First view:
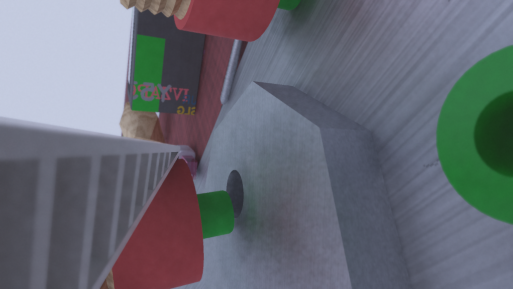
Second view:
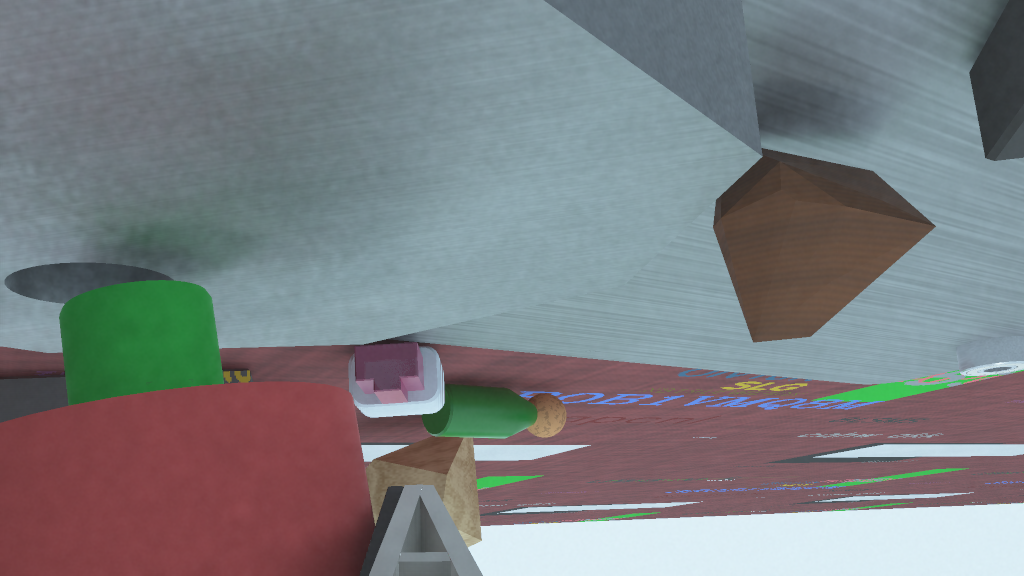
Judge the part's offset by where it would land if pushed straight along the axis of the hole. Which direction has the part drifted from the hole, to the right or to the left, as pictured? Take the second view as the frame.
It has drifted to the right.
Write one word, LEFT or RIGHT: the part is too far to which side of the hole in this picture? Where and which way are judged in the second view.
RIGHT
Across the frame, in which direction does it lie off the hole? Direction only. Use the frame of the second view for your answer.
right
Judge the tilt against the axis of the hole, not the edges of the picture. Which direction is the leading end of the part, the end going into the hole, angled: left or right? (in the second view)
left
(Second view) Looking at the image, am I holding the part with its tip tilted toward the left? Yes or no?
Yes
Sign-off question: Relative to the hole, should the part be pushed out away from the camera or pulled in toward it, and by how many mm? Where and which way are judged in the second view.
Out away from the camera, 4 mm
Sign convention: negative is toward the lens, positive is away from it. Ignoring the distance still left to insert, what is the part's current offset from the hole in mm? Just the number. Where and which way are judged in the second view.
-4
